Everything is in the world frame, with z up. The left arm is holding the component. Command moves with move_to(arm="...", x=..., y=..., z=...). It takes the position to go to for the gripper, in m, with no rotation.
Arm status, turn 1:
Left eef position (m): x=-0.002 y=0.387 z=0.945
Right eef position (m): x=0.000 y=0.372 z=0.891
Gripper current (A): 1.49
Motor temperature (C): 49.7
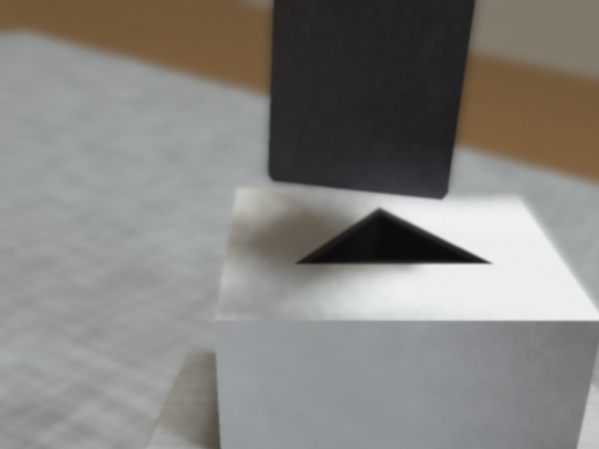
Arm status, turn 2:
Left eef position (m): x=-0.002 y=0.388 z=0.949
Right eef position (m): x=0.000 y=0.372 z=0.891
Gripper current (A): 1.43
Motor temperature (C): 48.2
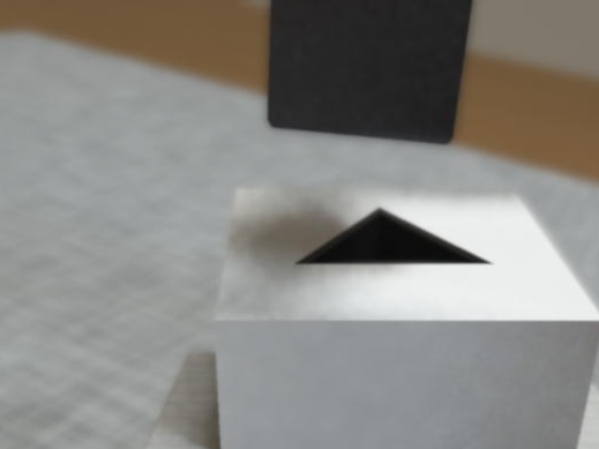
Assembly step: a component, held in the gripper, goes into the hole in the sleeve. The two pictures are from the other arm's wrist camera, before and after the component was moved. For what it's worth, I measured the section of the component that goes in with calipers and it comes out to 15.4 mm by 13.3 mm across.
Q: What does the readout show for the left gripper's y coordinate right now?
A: 0.388
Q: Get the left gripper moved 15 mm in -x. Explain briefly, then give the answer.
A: Now at x=-0.002 y=0.388 z=0.949
Move by x=-0.015 y=0.000 z=0.000
x: -0.002 - 0.015 = -0.017
y: 0.388 + 0.000 = 0.388
z: 0.949 + 0.000 = 0.949
Final answer: move_to(arm="left", x=-0.017, y=0.388, z=0.949)
